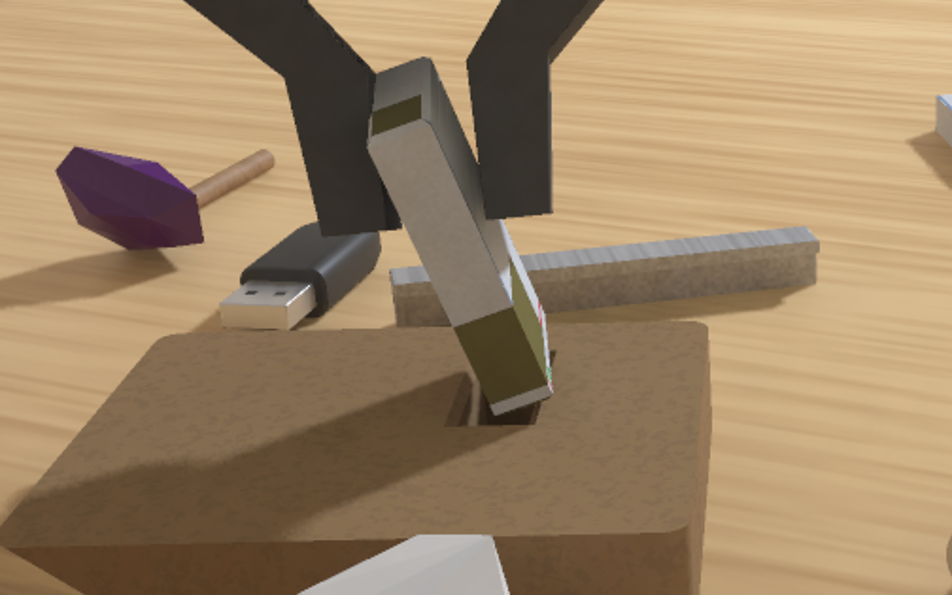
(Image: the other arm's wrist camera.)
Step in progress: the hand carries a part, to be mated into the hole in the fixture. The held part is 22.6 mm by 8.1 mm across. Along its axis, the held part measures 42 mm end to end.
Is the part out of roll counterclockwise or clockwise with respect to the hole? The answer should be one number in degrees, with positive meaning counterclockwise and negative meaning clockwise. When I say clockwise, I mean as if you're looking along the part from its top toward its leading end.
+7
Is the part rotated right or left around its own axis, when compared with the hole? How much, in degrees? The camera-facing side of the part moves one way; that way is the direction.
Right, 7 deg
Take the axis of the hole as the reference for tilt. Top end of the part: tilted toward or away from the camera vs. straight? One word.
toward
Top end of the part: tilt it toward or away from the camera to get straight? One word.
away
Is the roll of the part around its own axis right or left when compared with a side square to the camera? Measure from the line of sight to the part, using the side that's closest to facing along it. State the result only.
Left
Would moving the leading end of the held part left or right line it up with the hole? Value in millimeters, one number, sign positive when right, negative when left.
-2.9
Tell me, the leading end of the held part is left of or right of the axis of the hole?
Right
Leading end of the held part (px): (523, 368)
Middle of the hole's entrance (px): (502, 386)
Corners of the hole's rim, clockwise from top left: (480, 355), (547, 353), (527, 421), (454, 422)
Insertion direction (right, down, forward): [0.03, 0.91, 0.41]
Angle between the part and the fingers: 29 deg
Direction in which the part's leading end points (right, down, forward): [0.30, 0.78, 0.55]
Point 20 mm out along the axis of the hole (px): (489, 246)
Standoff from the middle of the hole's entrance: 2.6 mm
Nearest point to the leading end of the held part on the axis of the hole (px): (501, 369)
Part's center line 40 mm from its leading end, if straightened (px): (497, 75)
